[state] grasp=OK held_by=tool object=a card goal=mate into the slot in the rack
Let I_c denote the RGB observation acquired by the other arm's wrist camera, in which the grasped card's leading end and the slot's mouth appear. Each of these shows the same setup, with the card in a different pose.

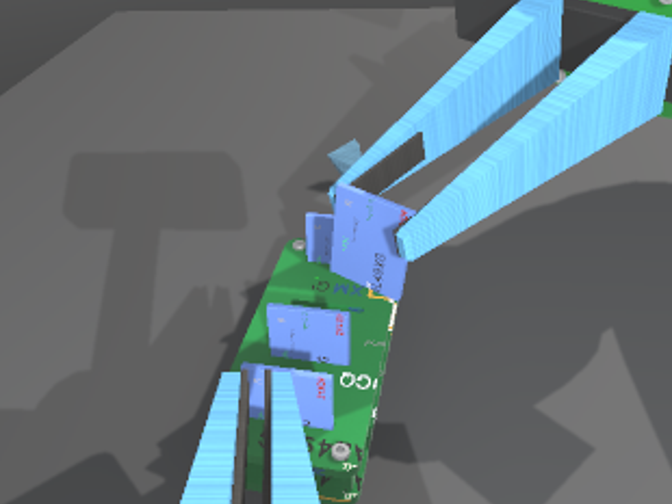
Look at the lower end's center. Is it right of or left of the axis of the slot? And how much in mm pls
12 mm right
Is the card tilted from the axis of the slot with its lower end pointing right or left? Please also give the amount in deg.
4° left
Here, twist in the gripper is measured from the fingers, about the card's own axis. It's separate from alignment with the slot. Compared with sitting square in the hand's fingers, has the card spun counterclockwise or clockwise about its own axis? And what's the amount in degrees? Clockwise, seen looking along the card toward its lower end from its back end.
18° counterclockwise
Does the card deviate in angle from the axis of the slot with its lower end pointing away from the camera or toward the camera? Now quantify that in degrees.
4° away
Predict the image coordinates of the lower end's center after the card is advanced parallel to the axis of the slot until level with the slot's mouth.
(364, 320)

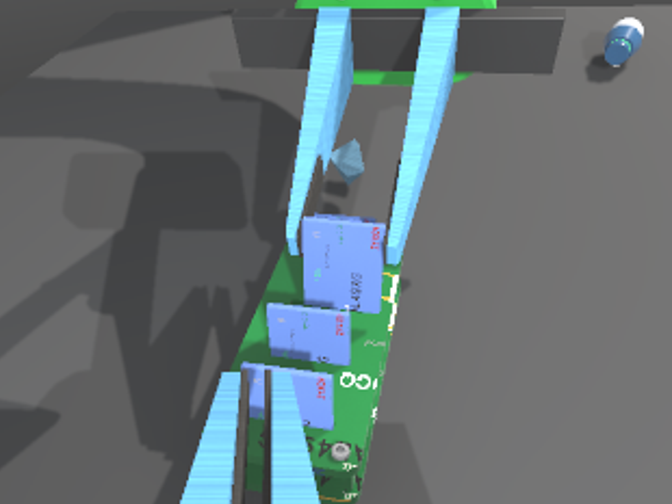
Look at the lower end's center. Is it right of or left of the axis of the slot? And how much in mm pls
5 mm right
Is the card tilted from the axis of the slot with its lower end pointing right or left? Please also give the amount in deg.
1° left
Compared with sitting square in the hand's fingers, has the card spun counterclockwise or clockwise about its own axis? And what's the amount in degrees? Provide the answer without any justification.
0°
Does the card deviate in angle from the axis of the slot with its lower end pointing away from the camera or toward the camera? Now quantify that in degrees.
0°
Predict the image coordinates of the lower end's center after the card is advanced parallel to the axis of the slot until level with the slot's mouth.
(342, 319)

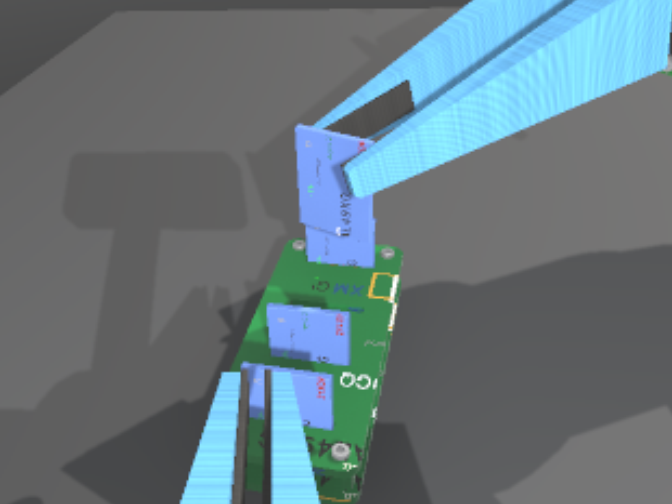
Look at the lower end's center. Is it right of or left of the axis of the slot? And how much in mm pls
3 mm right
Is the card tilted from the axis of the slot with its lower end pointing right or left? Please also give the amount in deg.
0°
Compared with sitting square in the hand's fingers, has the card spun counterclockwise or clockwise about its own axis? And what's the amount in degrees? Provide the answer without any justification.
29° counterclockwise
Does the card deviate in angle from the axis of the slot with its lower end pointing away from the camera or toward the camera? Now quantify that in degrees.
0°
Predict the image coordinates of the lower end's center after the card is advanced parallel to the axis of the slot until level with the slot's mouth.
(336, 304)

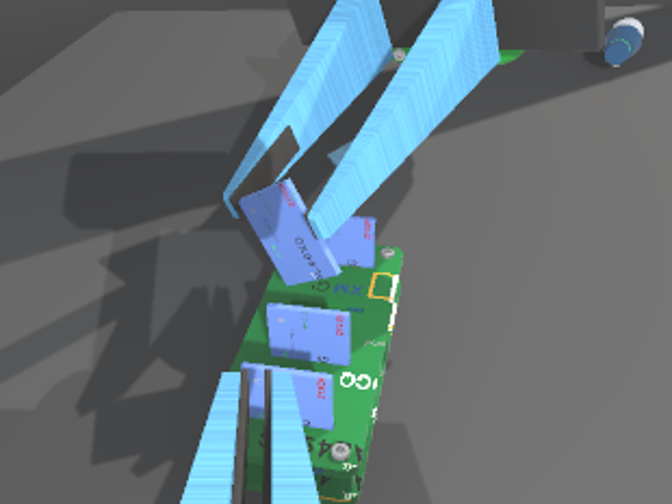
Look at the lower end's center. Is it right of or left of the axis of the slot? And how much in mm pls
4 mm left
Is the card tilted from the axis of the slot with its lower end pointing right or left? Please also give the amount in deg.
26° right
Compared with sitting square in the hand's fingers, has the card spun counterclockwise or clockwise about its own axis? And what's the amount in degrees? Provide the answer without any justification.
0°
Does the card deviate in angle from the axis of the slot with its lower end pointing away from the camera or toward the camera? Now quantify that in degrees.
20° toward
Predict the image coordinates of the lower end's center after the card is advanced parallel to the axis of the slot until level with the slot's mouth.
(315, 316)

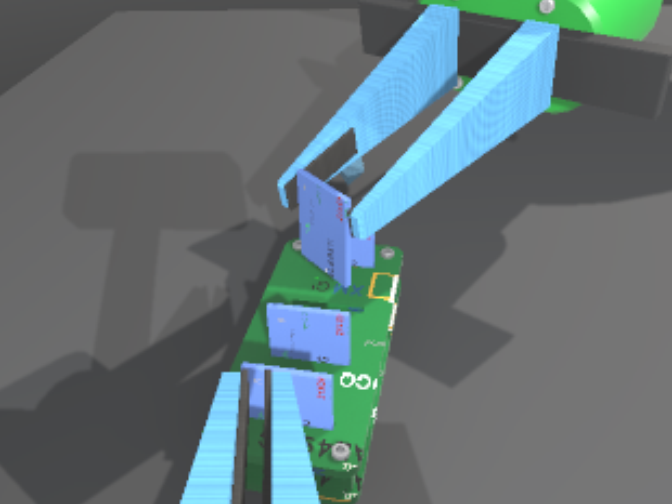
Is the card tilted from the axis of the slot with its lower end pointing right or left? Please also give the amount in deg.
0°
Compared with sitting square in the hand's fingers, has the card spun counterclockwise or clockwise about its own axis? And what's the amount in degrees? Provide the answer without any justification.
13° clockwise
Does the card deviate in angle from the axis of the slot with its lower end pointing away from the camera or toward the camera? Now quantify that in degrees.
1° away
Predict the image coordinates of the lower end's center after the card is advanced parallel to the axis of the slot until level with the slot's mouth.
(326, 295)

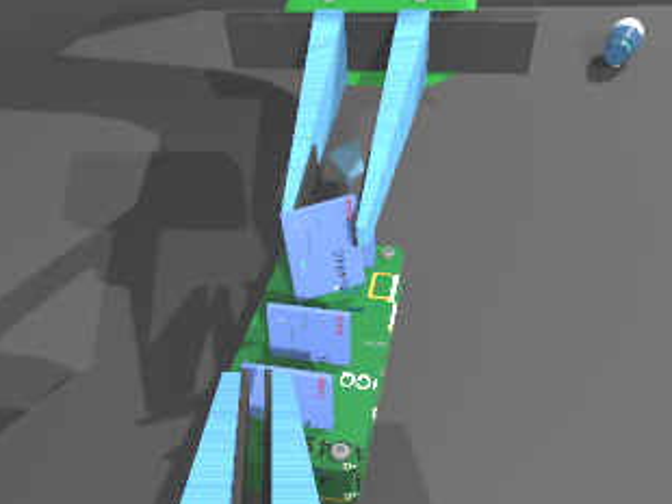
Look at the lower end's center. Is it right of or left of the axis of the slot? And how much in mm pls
1 mm right
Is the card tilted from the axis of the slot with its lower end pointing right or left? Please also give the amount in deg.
6° right
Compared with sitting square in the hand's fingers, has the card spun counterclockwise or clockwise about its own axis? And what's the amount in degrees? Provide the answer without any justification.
30° counterclockwise
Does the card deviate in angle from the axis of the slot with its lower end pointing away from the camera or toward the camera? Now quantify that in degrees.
5° toward
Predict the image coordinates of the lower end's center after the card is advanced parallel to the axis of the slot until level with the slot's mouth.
(330, 300)

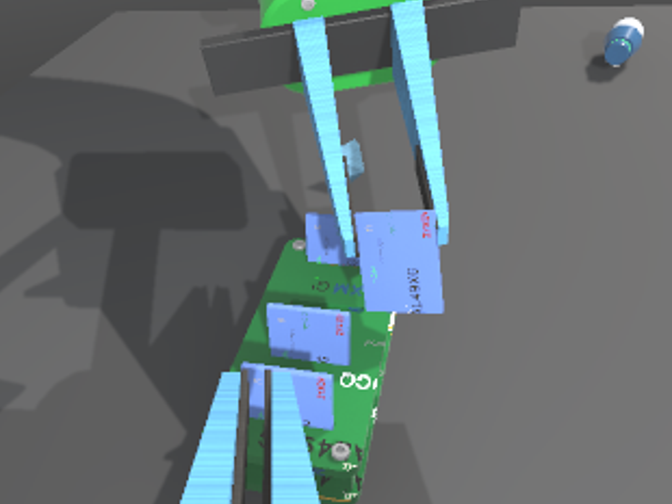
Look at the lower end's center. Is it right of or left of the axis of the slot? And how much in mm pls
25 mm right
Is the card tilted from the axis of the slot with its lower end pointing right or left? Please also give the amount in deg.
8° right
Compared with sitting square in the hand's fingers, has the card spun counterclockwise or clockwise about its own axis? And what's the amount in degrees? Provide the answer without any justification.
23° clockwise
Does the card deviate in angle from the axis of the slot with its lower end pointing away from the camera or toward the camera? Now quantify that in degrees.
16° toward
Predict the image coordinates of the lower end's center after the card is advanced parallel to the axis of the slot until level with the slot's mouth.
(403, 326)

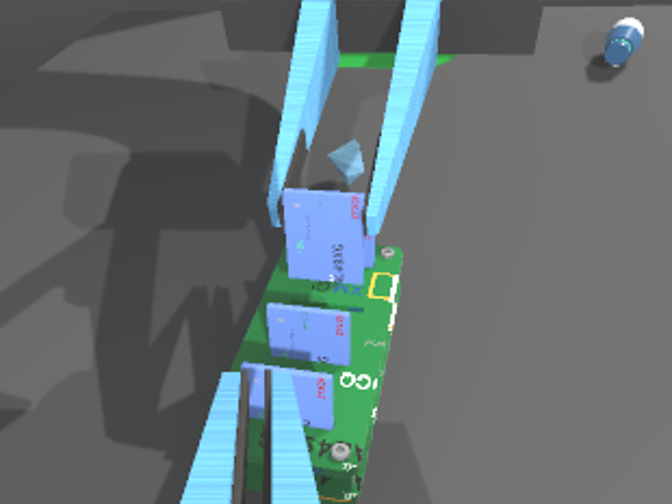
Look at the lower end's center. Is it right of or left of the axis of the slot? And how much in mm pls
0 mm
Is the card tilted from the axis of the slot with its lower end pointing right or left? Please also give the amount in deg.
0°
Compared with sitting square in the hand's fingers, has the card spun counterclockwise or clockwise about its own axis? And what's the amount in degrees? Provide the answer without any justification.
0°
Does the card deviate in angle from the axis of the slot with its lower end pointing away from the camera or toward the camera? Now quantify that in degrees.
0°
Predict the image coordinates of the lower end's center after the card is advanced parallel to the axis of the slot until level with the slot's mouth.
(326, 305)
